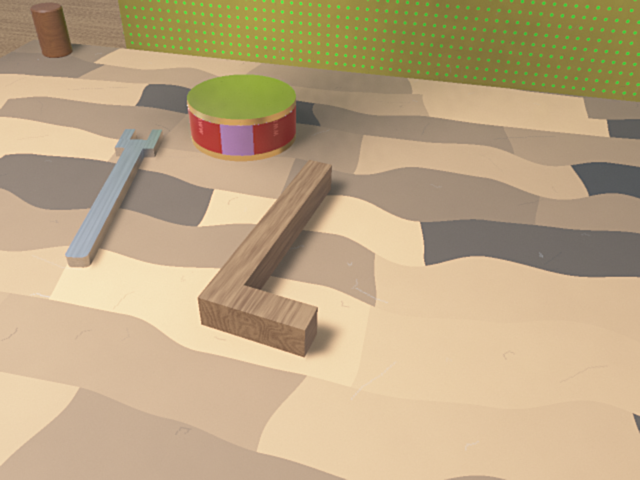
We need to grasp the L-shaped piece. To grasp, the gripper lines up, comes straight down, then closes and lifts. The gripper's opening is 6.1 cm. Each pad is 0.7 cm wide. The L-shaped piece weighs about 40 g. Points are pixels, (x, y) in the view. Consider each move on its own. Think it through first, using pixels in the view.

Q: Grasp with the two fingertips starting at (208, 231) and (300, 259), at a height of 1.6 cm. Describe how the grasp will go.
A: Way in: clear.
The fingers overlap it by 0.4 cm from their tips.
Width at the pads: 1.7 cm
Once gripped, the pads press on it head-on.
Weight: about 40 g
Center of mass: (275, 250), 1.0 cm horizontally from the middle of where it's gripped
The pads can hold that.
Answer: It's held firmly, and lifts cleanly.

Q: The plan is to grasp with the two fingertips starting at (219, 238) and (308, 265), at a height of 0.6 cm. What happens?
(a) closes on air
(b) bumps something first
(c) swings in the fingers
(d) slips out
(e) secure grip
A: Way in: clear.
The fingers overlap it by 1.4 cm from their tips.
Width at the pads: 1.7 cm
Once gripped, the pads press on it head-on.
Weight: about 40 g
Center of mass: (275, 250), 0.5 cm horizontally from the middle of where it's gripped
The pads can hold that.
Answer: e

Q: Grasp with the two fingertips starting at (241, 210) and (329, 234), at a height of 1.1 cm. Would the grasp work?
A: Way in: clear.
The fingers overlap it by 0.9 cm from their tips.
Width at the pads: 1.6 cm
Once gripped, the pads press on it head-on.
Weight: about 40 g
Center of mass: (275, 250), 2.8 cm horizontally from the middle of where it's gripped
The pads can hold that.
Answer: Yes.

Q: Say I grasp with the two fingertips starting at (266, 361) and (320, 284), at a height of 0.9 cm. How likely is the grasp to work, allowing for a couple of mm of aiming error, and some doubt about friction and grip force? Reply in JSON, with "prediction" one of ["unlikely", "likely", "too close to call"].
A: Way in: clear.
The fingers overlap it by 1.1 cm from their tips.
Width at the pads: 1.7 cm
Once gripped, the pads press on it about 5° from head-on.
Weight: about 40 g
Center of mass: (275, 250), 6.2 cm horizontally from the middle of where it's gripped
The pads can hold that.
Answer: {"prediction": "likely"}

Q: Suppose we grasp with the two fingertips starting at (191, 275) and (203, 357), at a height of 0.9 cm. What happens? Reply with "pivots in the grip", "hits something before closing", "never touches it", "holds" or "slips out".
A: Way in: clear.
The fingers overlap it by 1.1 cm from their tips.
They meet a corner or a slope.
That's too steep for friction to hold.
Answer: slips out

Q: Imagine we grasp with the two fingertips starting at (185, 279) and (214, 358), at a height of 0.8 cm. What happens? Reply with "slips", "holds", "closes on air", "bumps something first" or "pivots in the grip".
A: Way in: clear.
The fingers overlap it by 1.2 cm from their tips.
They meet a corner or a slope.
That's too steep for friction to hold.
Answer: slips

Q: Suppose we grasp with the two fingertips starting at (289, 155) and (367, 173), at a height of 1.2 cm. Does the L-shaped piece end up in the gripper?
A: Way in: clear.
Between the pads: nothing. They close 0.9 cm to the side of it.
Answer: No.

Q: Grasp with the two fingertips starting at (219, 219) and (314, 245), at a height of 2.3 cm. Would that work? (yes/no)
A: Way in: clear.
Between the pads: nothing. They close 0.3 cm short of it.
Answer: no
